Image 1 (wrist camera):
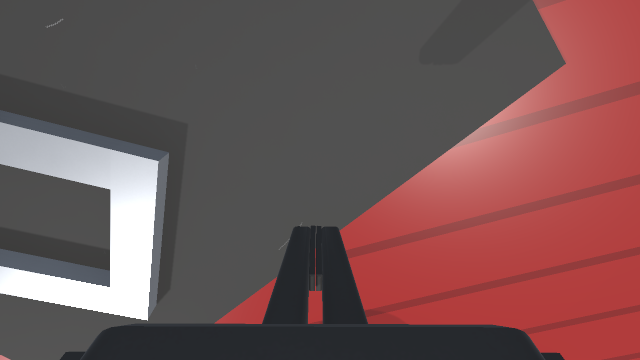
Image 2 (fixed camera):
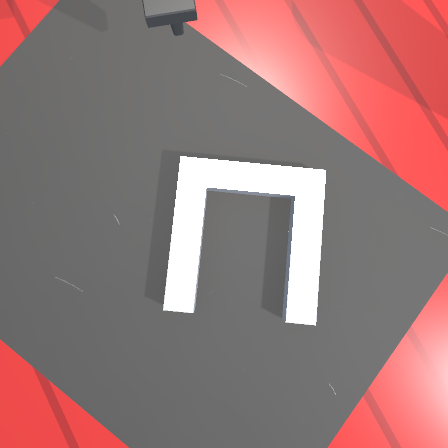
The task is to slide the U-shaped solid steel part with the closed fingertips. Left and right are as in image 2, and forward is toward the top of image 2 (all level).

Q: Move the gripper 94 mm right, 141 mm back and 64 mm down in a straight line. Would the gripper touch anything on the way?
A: Yes
